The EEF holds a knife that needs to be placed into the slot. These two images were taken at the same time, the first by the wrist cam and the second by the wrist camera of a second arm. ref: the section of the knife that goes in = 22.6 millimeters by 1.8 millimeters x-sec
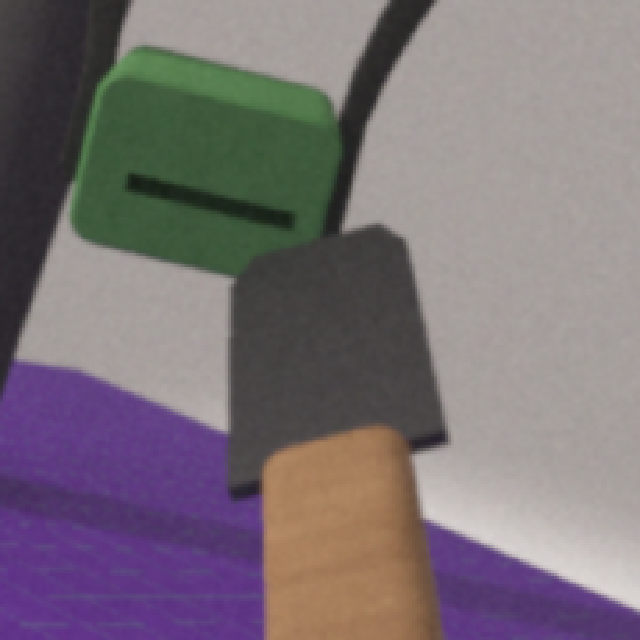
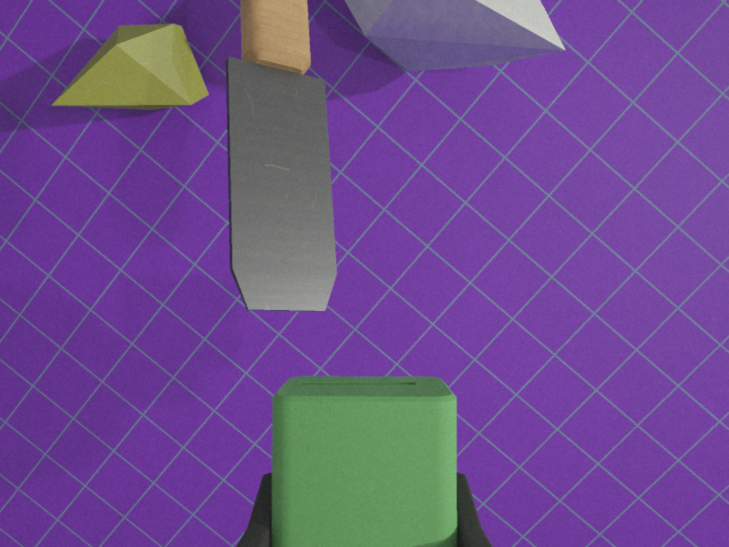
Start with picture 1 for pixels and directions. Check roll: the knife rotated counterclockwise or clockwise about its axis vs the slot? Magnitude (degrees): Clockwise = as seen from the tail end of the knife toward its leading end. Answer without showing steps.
30 degrees counterclockwise
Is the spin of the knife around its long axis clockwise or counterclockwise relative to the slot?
counterclockwise
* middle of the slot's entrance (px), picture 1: x=211, y=202
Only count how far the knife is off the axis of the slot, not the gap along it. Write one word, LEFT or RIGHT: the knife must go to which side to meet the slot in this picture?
LEFT
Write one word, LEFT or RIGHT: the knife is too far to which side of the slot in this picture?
RIGHT
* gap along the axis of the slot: 14.7 mm
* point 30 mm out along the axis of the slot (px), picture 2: x=358, y=235
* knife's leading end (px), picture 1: x=316, y=242
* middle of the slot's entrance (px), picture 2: x=357, y=383
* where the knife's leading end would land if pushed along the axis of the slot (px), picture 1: x=315, y=219
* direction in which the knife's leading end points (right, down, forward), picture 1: [-0.08, -0.40, 0.91]
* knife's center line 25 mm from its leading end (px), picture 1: x=325, y=332
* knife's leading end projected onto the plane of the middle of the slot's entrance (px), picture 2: x=286, y=384
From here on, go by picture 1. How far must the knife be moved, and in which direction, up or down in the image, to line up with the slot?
2.5 mm up
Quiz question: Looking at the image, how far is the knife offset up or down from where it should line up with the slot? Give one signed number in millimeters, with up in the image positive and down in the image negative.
-2.5 mm
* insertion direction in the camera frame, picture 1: [-0.06, -0.20, 0.98]
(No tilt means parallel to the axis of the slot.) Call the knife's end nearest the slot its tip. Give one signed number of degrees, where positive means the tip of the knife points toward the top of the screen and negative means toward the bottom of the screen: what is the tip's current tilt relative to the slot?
12
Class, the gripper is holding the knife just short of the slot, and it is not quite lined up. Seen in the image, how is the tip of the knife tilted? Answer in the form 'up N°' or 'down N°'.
up 12°
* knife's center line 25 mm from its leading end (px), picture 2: x=282, y=193
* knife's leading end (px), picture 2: x=287, y=310
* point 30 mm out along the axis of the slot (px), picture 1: x=200, y=250
